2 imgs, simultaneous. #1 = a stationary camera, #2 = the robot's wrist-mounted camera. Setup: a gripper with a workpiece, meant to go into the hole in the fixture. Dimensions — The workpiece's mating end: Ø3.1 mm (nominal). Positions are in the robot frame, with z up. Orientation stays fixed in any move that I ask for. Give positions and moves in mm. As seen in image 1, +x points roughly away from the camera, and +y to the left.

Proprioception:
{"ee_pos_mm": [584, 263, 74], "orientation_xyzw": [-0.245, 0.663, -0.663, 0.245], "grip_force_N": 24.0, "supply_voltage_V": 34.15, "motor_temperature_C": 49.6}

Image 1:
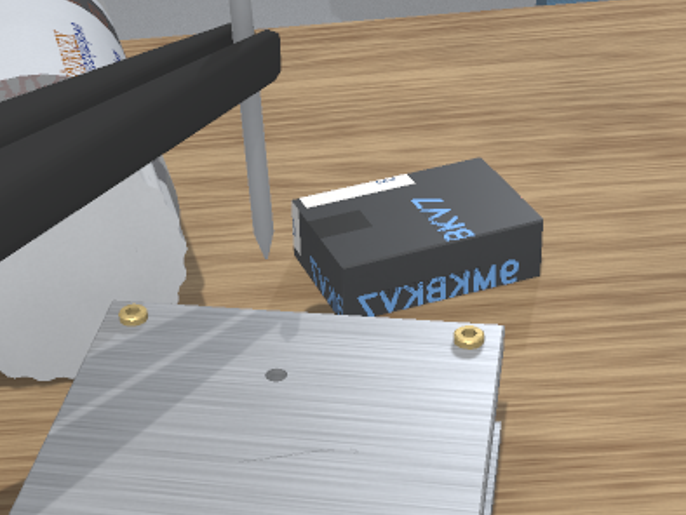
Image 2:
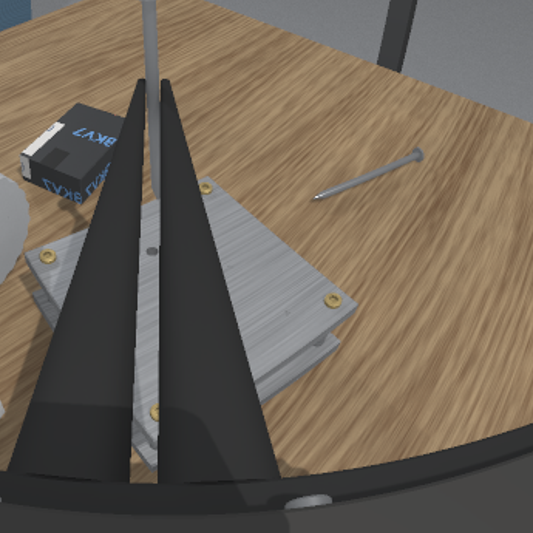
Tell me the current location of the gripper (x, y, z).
[584, 263, 74]
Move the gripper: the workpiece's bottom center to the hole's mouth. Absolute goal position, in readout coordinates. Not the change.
[586, 263, 50]
